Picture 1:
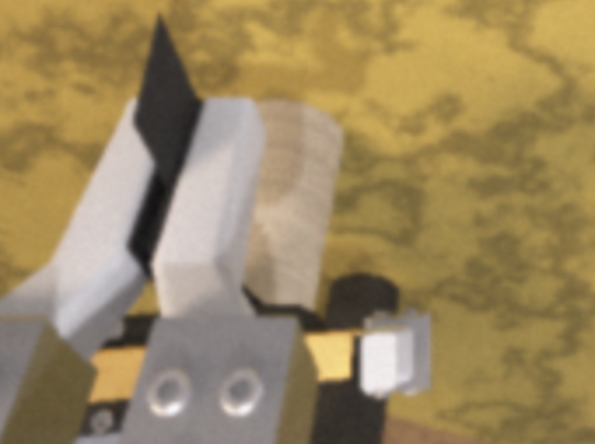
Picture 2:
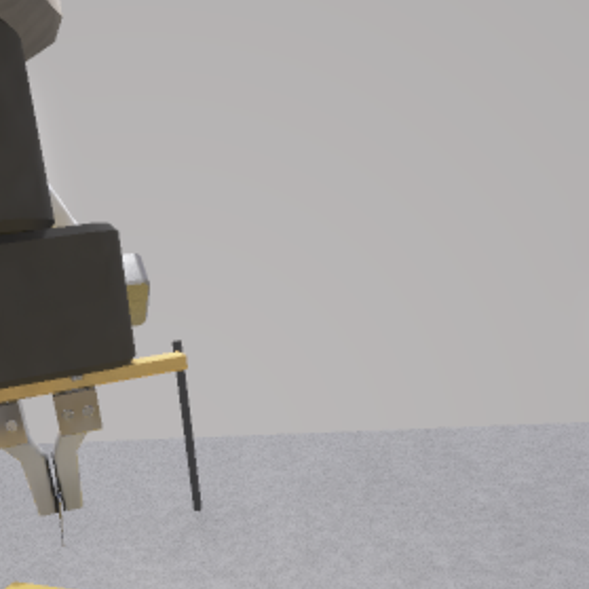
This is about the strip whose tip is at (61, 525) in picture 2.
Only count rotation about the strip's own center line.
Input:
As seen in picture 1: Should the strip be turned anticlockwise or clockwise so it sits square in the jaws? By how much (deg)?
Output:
Clockwise, 8 degrees
